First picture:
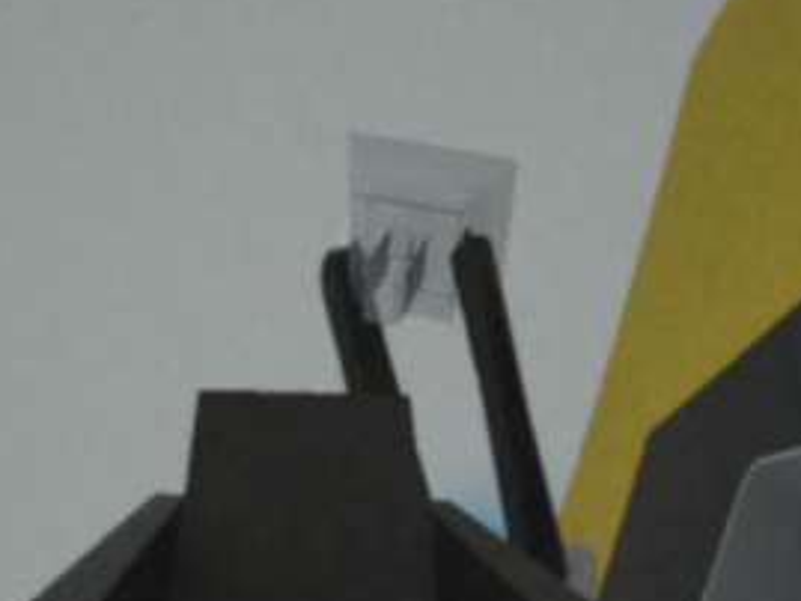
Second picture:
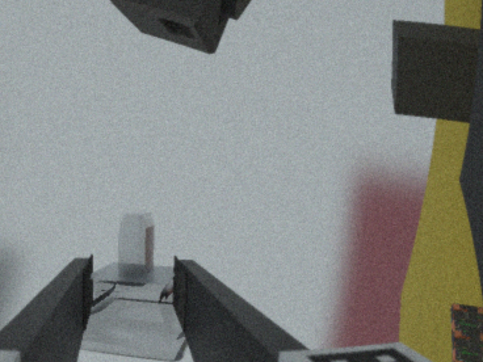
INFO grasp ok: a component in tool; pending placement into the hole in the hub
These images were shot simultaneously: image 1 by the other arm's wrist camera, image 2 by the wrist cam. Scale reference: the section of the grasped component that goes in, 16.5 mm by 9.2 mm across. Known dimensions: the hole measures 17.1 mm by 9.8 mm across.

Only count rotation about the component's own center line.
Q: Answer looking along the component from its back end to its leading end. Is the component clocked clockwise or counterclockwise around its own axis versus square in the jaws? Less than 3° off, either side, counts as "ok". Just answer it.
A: Counterclockwise
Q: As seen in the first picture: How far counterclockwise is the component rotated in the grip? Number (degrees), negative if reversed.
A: -17
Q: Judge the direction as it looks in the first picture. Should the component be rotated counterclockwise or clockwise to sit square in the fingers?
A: Counterclockwise
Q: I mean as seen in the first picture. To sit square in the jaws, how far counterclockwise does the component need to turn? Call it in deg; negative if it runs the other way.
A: 17
